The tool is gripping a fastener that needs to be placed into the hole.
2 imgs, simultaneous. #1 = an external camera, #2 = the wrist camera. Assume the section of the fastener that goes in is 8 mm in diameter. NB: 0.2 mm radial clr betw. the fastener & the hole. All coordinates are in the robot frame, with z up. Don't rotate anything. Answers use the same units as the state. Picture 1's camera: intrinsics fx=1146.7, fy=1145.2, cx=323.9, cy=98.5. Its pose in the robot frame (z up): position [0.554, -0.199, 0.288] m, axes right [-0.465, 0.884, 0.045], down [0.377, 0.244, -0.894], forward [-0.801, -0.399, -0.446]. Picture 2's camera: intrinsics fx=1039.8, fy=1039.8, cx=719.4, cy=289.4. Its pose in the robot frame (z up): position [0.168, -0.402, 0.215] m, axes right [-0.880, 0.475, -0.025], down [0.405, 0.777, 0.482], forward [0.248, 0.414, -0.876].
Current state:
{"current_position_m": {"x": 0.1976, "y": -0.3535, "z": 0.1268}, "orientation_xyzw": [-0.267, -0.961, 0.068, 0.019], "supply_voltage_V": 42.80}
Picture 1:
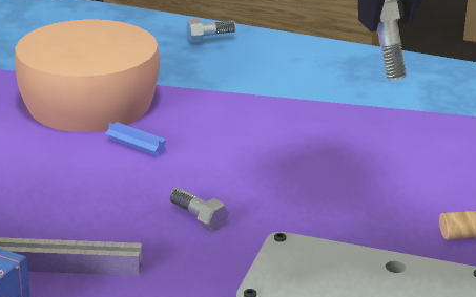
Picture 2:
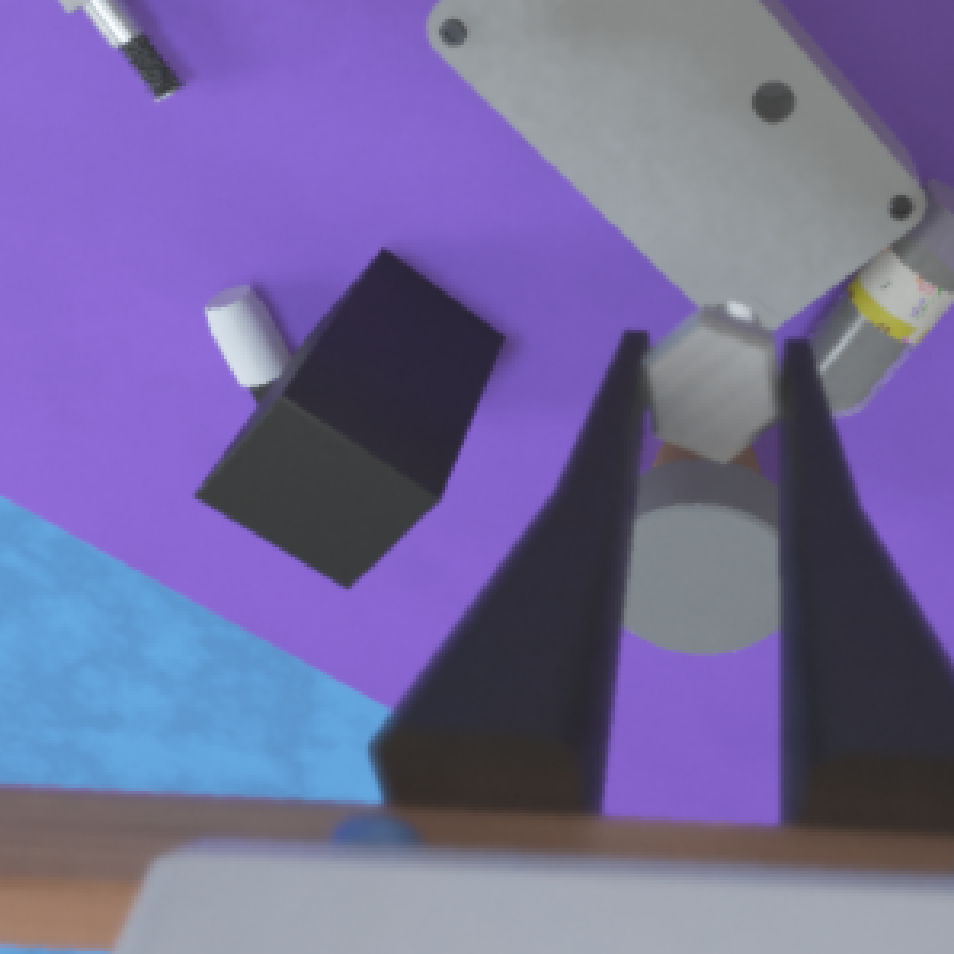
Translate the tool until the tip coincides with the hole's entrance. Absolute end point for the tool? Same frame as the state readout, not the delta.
{"x": 0.1915, "y": -0.3499, "z": 0.0401}
